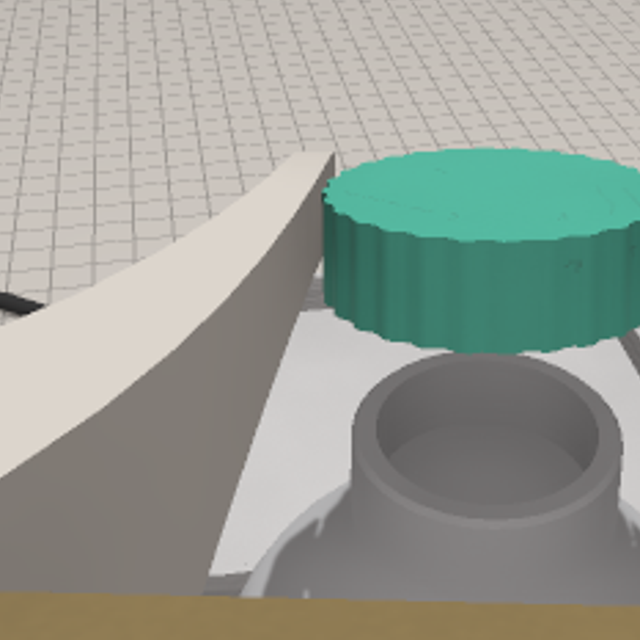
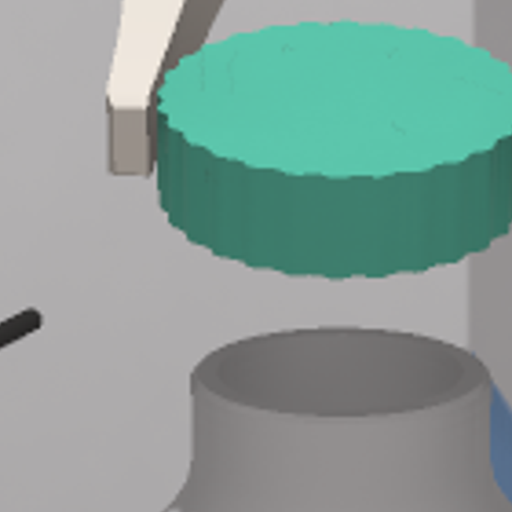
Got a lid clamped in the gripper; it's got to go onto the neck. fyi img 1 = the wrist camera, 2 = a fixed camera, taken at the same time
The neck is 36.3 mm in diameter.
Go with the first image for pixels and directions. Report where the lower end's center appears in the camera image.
[494, 287]
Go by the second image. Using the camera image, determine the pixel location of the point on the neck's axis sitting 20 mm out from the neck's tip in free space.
[339, 210]
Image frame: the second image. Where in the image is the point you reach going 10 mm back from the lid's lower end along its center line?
[341, 116]
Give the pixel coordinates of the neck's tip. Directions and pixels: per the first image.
[487, 426]
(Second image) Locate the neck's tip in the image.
[340, 370]
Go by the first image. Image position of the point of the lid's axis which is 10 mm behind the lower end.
[494, 210]
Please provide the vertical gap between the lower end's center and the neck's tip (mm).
22.0 mm
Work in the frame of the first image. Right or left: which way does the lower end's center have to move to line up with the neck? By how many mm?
0.0 mm
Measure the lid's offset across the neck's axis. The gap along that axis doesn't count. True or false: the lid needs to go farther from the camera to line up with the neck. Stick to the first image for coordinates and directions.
True
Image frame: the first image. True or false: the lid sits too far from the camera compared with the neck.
False
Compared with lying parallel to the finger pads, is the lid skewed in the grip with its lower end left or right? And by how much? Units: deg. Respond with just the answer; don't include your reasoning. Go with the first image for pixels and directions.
0°
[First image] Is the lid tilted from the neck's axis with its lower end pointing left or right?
Right
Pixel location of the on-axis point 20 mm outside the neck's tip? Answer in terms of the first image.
[493, 295]
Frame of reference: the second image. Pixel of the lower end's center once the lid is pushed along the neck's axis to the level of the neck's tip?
[340, 367]
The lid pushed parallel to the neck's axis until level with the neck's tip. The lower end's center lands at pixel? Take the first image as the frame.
[487, 432]
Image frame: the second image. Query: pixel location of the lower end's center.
[340, 192]
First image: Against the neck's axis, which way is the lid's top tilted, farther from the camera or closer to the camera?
Farther
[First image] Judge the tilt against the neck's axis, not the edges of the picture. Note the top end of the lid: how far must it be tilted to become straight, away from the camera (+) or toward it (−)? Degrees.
-12°
